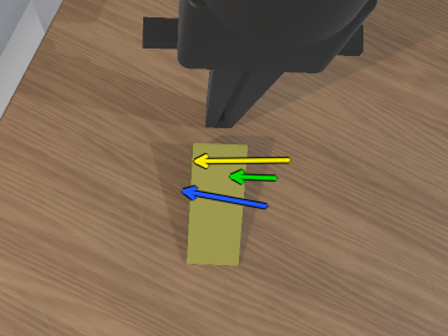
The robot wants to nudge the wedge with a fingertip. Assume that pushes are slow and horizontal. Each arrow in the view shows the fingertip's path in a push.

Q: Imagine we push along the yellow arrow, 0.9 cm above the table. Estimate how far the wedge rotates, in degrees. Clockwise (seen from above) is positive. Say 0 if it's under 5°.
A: -47
